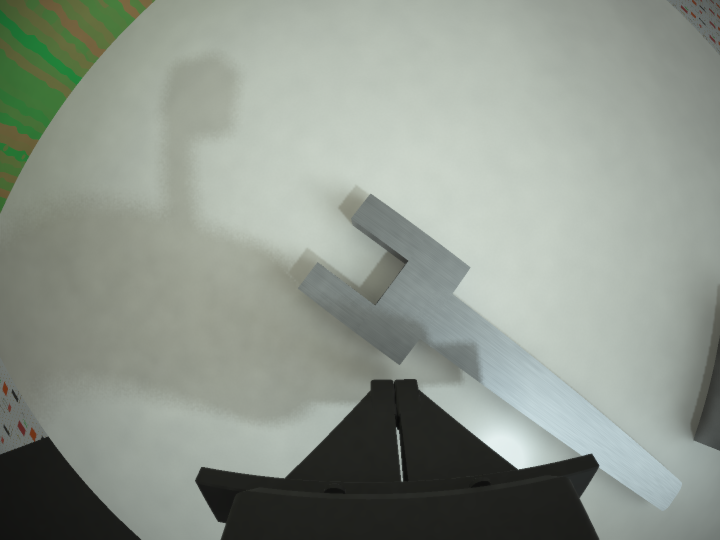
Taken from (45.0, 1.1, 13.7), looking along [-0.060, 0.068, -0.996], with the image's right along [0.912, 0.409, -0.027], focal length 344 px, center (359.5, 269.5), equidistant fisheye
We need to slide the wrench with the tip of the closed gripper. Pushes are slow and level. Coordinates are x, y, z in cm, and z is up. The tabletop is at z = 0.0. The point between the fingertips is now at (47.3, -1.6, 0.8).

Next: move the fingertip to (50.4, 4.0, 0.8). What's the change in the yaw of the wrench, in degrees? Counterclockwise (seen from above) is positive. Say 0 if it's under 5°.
-20

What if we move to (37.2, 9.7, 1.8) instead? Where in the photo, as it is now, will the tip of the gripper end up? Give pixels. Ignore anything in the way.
(285, 48)

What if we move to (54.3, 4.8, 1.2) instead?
(600, 304)

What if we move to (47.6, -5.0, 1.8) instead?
(363, 473)

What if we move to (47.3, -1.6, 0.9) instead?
(393, 388)
